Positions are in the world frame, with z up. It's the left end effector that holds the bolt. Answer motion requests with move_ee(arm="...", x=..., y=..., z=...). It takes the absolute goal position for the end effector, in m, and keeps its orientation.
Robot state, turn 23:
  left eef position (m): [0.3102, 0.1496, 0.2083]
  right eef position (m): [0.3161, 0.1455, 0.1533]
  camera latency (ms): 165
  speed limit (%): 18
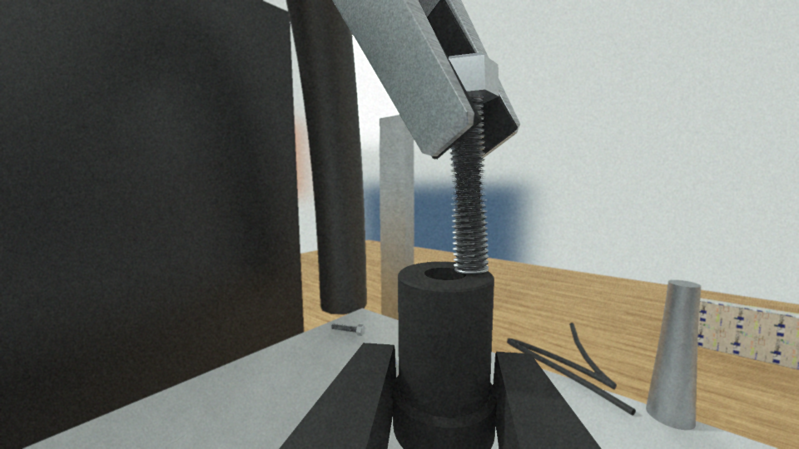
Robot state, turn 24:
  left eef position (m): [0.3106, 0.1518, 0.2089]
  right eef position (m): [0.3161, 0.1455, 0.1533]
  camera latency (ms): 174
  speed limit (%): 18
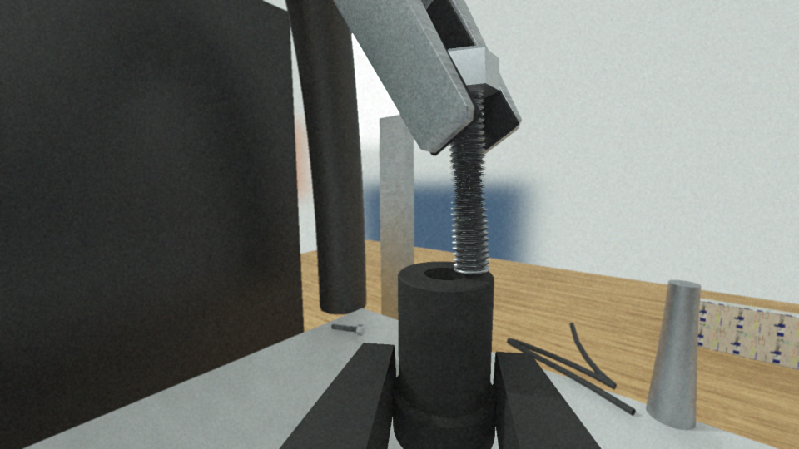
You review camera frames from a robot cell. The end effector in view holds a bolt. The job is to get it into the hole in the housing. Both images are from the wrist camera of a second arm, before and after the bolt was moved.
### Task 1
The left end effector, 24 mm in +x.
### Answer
move_ee(arm="left", x=0.3346, y=0.1518, z=0.2089)
